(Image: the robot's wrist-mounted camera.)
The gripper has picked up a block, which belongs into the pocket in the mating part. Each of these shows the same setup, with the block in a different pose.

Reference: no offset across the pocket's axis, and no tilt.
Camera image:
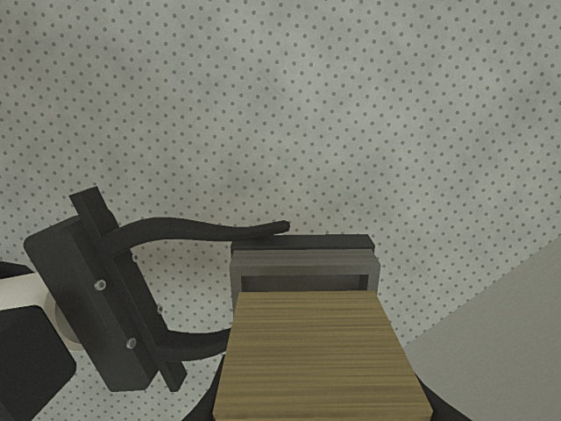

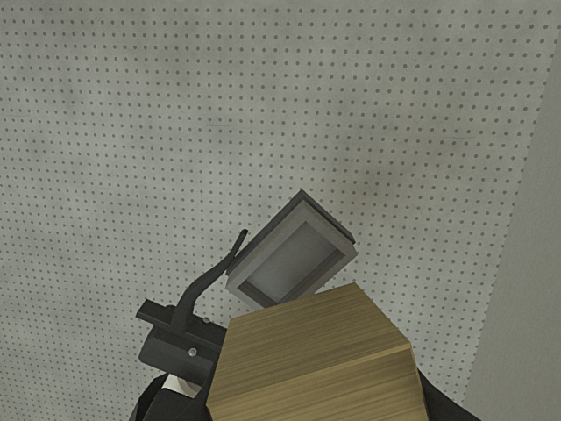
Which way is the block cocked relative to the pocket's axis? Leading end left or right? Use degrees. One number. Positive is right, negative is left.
-3.8
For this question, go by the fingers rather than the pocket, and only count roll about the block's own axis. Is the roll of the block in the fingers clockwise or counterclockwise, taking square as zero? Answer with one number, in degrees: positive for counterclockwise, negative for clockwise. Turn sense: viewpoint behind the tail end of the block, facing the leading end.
15.2
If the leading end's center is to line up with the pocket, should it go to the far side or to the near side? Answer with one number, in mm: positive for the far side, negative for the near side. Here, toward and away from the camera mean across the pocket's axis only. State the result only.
-3.0
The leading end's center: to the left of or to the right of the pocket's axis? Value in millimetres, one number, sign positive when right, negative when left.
3.3
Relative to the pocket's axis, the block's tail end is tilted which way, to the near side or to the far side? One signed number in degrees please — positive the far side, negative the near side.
-16.0
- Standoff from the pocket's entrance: 35.5 mm

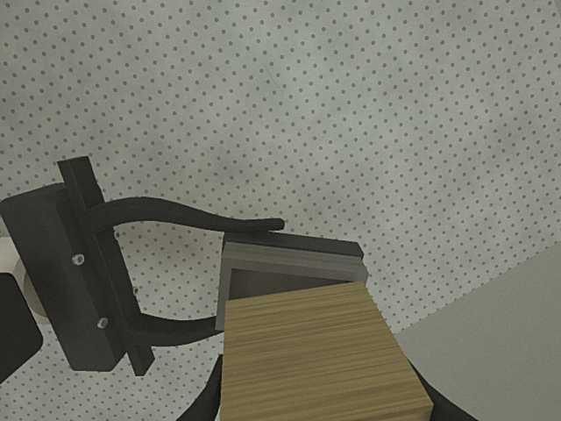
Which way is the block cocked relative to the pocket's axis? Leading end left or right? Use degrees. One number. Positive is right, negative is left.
-5.6
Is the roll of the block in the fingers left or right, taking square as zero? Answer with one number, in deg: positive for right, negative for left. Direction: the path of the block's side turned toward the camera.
-3.4
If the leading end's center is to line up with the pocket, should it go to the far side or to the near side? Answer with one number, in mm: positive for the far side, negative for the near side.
2.2
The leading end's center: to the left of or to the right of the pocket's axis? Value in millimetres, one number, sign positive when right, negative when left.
2.2
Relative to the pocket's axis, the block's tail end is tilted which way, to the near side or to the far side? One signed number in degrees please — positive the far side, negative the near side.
4.7
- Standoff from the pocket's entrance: 10.3 mm

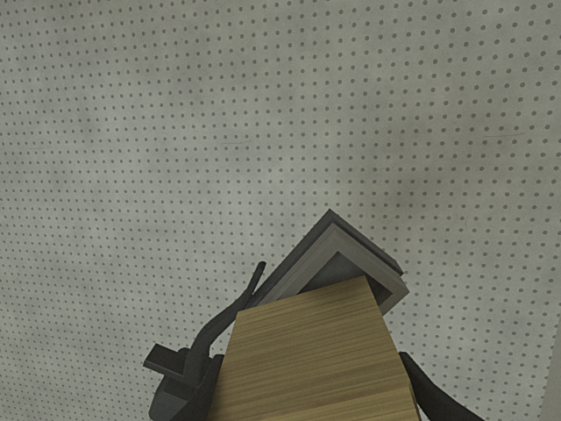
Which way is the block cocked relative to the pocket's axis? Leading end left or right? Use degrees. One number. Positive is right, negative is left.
-0.6
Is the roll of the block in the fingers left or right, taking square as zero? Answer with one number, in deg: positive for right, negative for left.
-19.3
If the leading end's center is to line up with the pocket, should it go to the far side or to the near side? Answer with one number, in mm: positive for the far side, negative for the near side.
-0.1
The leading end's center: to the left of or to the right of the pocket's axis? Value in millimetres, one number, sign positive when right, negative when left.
-4.1
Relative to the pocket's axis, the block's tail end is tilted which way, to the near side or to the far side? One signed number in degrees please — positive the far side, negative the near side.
-0.6
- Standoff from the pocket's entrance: 2.3 mm

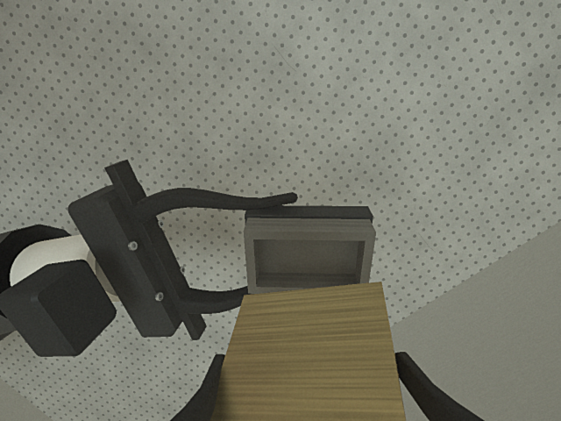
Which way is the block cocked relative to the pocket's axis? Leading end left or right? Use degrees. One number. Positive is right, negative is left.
6.5
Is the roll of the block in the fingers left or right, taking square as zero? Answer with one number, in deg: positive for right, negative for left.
-17.2
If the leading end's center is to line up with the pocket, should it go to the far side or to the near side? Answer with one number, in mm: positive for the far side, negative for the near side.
1.7
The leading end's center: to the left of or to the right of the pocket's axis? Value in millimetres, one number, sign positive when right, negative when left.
2.4
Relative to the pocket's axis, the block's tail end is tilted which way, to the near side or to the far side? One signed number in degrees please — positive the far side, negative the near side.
8.9
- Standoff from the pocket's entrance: 30.0 mm

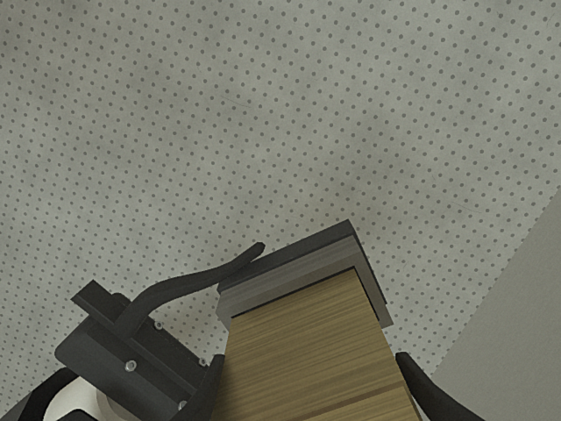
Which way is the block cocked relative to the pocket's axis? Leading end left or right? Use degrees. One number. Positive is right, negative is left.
-0.4
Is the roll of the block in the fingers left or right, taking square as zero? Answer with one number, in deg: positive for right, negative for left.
-25.2
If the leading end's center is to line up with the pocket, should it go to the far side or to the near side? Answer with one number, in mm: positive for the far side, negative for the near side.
0.1
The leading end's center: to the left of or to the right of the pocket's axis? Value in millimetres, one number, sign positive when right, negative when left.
-0.2
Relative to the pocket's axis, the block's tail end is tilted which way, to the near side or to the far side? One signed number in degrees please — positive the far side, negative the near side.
-0.1
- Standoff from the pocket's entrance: 0.3 mm

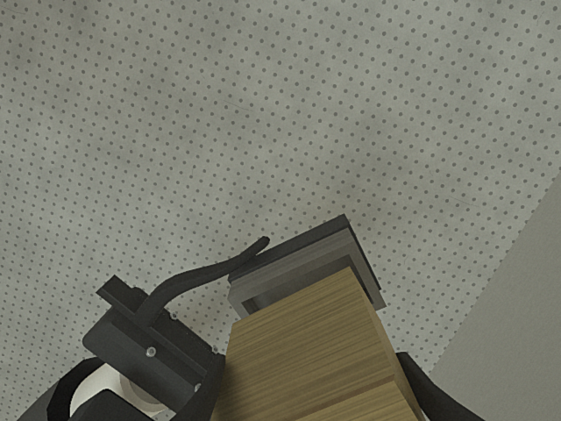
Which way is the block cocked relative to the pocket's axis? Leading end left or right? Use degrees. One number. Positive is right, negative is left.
0.1
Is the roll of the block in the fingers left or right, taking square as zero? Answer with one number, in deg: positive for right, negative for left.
-29.7
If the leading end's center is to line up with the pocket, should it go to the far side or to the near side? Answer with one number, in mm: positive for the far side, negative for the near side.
3.2
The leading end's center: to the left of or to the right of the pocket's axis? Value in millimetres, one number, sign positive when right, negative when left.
-1.4
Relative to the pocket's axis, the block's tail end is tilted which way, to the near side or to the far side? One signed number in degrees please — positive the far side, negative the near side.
-1.1
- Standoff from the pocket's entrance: 13.3 mm

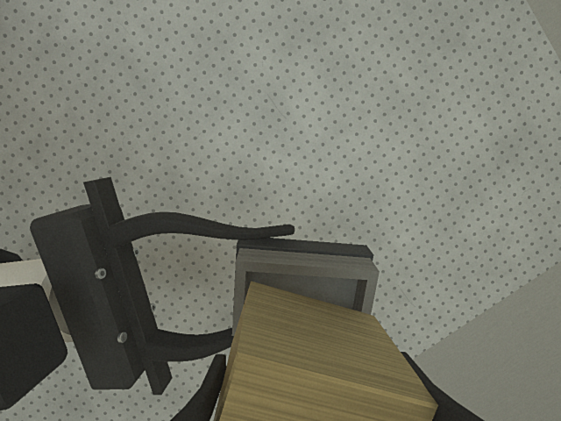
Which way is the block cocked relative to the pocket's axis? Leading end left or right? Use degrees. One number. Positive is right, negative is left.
-2.3
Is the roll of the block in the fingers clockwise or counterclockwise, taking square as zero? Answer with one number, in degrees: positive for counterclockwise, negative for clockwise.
-17.7
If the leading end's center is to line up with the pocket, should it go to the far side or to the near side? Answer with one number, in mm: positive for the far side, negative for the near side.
-2.3
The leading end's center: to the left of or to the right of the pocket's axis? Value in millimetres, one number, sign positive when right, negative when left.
-1.5
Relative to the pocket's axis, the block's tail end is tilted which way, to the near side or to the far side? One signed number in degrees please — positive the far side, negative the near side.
-8.6
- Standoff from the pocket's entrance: 11.9 mm
